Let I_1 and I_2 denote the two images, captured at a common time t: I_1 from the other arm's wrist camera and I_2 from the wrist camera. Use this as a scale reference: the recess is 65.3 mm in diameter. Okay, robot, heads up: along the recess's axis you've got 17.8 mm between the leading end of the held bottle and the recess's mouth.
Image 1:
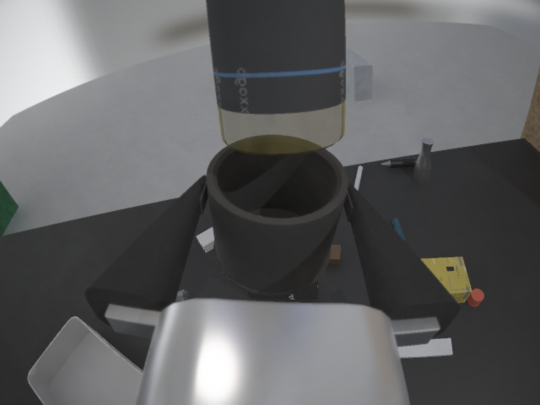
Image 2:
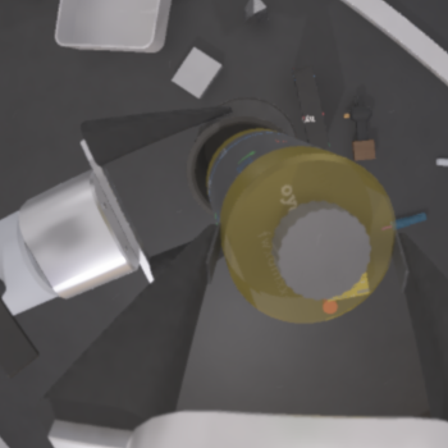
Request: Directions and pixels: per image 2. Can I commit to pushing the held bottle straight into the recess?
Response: No. Tilt the held bottle's rear end 9° to the left and 10° away from the viewer, pivoting on its leading end. Shift the held bottle 9 mm to the left and 2 mm away from the viewer. Then slide it straight in.
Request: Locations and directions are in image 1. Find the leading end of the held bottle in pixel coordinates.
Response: (283, 133)
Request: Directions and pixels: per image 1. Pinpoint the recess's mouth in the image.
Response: (277, 171)
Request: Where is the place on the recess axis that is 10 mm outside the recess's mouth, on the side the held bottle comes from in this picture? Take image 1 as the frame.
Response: (278, 155)
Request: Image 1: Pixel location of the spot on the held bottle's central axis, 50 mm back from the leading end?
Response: (277, 37)
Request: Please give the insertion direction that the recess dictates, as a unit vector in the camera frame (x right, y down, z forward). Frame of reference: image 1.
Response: [-0.04, 0.72, 0.69]
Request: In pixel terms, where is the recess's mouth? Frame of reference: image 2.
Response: (244, 173)
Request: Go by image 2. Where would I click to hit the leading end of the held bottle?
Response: (258, 180)
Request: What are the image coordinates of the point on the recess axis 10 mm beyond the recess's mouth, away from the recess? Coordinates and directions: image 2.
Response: (243, 178)
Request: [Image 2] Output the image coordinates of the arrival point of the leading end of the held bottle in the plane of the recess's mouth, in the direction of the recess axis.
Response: (258, 170)
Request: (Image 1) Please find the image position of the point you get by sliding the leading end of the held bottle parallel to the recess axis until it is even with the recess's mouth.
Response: (281, 161)
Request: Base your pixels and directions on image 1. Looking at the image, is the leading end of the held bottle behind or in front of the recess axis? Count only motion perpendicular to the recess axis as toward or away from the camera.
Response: Behind
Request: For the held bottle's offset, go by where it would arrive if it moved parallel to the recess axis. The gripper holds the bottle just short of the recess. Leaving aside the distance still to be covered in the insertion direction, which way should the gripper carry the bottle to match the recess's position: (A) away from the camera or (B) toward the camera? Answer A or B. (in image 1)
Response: B
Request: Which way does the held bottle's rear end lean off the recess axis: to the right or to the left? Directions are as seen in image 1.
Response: Left
